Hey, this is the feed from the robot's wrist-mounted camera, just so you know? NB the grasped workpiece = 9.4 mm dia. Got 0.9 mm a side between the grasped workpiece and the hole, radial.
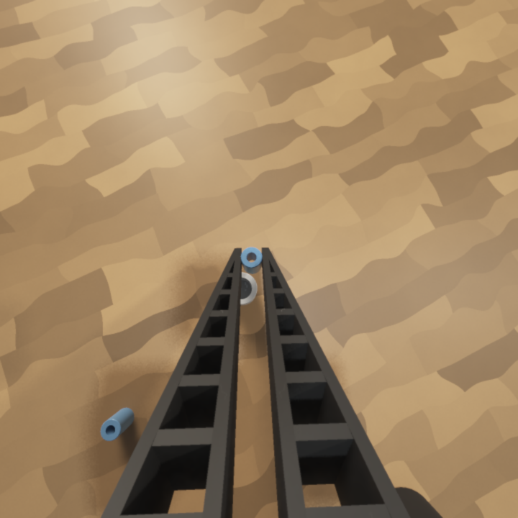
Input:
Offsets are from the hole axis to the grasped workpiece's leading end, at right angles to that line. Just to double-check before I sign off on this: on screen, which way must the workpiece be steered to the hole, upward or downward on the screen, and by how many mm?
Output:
Downward, 11 mm
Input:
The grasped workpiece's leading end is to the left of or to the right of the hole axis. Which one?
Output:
Right
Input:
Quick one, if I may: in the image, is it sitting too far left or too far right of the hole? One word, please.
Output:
right
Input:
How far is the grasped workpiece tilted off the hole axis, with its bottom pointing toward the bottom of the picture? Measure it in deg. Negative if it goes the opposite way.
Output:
3
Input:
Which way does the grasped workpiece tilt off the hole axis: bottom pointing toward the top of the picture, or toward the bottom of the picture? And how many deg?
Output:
Down, 3°
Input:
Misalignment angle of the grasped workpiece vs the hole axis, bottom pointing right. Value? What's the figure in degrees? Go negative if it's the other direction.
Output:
2
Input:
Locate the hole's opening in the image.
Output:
(241, 288)
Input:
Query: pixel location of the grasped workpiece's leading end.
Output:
(252, 264)
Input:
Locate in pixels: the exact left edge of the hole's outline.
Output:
(230, 288)
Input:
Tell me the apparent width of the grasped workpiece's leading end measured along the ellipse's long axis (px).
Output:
19 px
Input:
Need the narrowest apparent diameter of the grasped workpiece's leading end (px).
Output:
19 px
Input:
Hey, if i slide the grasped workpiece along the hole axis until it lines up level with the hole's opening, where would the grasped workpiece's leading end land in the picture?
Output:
(252, 267)
